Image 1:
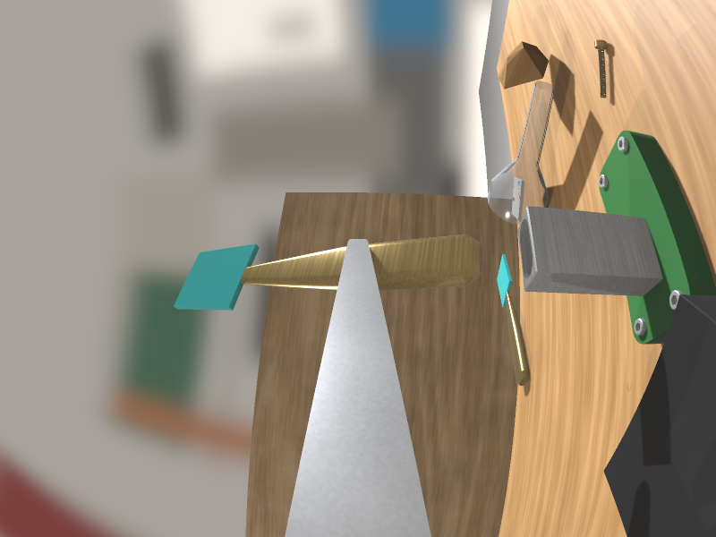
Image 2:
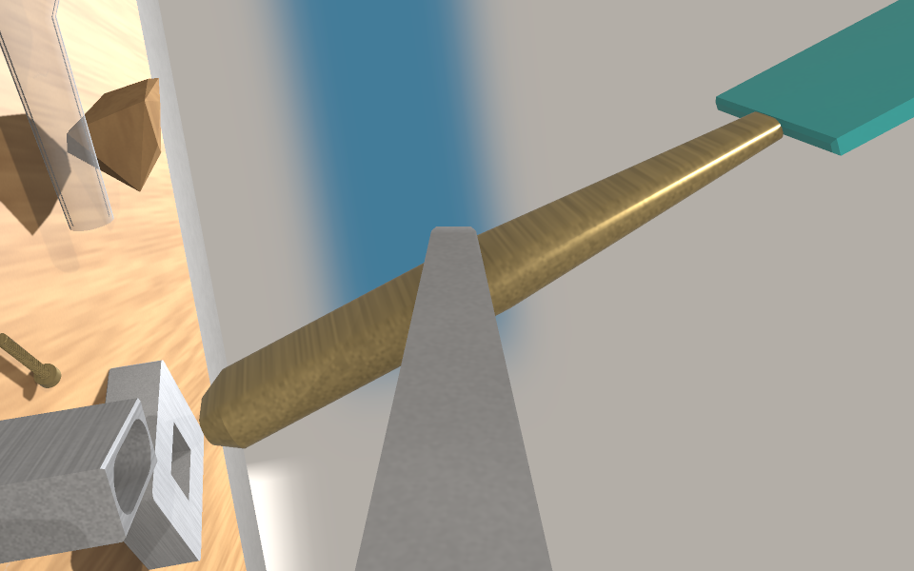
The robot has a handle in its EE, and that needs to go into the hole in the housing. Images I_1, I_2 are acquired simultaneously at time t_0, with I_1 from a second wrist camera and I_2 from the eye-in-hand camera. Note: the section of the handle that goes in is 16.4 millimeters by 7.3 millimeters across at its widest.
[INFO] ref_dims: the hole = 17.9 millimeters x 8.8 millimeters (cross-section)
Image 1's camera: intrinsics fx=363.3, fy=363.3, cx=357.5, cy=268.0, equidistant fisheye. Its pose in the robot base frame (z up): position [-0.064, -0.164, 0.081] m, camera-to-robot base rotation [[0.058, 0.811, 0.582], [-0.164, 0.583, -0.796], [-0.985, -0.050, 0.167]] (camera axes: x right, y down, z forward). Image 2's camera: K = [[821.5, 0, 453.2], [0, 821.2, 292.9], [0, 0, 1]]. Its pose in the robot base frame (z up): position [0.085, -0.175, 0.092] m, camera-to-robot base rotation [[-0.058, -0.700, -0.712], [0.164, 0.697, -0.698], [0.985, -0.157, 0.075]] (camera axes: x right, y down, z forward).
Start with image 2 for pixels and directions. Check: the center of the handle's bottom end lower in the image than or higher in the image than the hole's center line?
Higher
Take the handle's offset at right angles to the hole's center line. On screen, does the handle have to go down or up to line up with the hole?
Down
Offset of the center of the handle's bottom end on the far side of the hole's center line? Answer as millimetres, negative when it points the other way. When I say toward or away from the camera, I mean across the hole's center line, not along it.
-3
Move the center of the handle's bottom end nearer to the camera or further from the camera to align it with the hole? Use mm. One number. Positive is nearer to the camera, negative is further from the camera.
-3
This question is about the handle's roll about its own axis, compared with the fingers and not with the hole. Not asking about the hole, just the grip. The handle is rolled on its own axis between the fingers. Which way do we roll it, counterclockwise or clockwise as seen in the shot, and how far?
Counterclockwise, 18°
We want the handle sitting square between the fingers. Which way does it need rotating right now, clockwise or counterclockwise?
It needs rotating counterclockwise, by 18°.
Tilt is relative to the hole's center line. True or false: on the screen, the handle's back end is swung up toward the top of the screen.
True
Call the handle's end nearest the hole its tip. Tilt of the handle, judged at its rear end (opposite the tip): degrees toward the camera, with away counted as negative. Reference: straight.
6°
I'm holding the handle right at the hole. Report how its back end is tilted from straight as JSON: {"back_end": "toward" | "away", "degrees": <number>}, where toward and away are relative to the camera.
{"back_end": "toward", "degrees": 6}
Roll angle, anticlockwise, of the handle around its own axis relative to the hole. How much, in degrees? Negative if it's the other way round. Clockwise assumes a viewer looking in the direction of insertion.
+6
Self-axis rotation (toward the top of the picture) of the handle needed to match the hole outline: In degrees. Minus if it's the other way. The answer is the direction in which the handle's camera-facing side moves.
+6
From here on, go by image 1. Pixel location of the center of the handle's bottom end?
[480, 258]
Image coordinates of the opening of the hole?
[525, 248]
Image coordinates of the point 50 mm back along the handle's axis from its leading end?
[328, 269]
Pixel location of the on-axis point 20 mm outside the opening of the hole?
[454, 244]
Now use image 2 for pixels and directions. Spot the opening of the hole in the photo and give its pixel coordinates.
[133, 464]
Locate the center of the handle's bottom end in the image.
[209, 420]
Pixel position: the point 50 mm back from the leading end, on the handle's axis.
[523, 254]
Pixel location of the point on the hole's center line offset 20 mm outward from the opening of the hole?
[274, 440]
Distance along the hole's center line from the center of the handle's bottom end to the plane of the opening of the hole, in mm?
12 mm
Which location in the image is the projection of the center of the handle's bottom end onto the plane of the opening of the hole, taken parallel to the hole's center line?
[122, 434]
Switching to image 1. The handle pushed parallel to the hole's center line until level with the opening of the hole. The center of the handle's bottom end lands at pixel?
[521, 260]
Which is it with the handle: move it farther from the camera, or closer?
Move it closer to the camera, 4 mm.
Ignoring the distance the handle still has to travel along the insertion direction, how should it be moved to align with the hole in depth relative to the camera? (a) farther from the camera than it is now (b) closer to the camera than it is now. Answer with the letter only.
b
